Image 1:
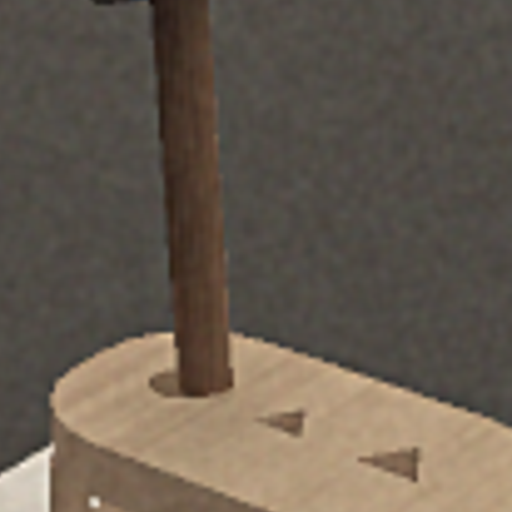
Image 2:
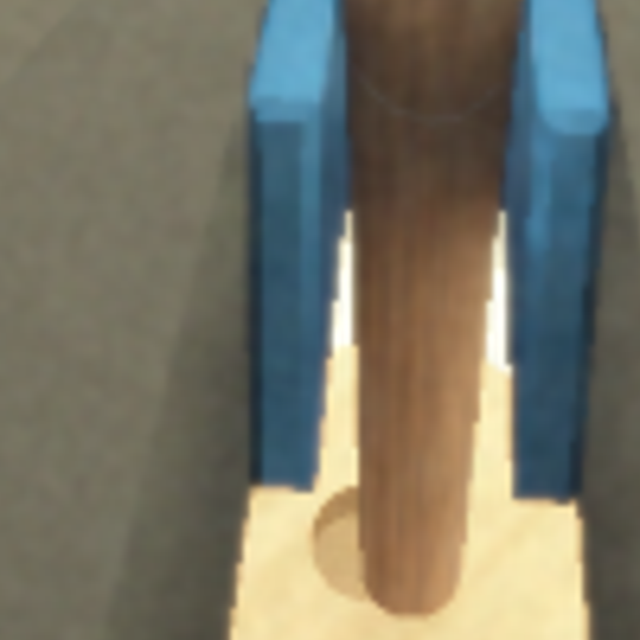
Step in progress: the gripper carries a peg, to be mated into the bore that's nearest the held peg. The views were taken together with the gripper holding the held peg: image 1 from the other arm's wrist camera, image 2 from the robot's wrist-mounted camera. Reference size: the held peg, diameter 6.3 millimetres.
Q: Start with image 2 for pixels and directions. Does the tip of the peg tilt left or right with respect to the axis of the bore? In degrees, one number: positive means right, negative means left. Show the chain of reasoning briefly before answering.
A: Tip at (411, 566)
50 mm back along its center line: (426, 153)
If it were straight, that would be at (517, 235)
The difference has a component of 87.6 px left
At about 25.34 px/mm, that's 87.6 / 25.34 = 3.5 mm
Its upper end leans asin(3.5 / 50) = 4° that way, so its tip points right
=> 4
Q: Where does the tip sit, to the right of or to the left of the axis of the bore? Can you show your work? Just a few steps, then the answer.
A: Tip at (411, 566), bore at (367, 541)
Gap along the axis ≈ 0.5 mm
Pushed straight in, it lands at (410, 568)
Its miss has a component of 42.9 px right
Scale that way ≈ 16.01 px/mm
Offset = 42.9 / 16.01 = 2.7 mm
=> Right
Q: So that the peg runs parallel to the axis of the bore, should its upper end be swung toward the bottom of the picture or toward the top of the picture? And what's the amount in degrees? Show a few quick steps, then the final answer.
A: Tip at (411, 566)
50 mm back along its center line: (426, 153)
If it were straight, that would be at (517, 235)
The difference has a component of 82.6 px toward the top of the picture
At about 23.3 px/mm, that's 82.6 / 23.3 = 3.5 mm
Its upper end leans asin(3.5 / 50) = 4° that way, so its tip points toward the bottom of the picture
=> Down, 4 degrees
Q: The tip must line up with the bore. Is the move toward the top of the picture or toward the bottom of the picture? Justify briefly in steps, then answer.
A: Tip at (411, 566), bore at (367, 541)
Gap along the axis ≈ 0.5 mm
Pushed straight in, it lands at (410, 568)
Its miss has a component of 26.0 px toward the bottom of the picture
Scale that way ≈ 16.46 px/mm
Offset = 26.0 / 16.46 = 1.6 mm
=> Up
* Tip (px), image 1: (205, 385)
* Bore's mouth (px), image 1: (180, 383)
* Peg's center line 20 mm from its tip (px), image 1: (194, 223)
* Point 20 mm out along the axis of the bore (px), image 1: (182, 226)
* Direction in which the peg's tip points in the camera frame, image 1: [0.12, 0.91, 0.40]
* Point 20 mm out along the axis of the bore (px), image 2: (391, 441)
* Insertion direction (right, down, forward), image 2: [-0.06, 0.55, 0.83]
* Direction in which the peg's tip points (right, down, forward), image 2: [0.01, 0.61, 0.79]
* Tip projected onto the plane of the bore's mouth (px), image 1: (205, 388)
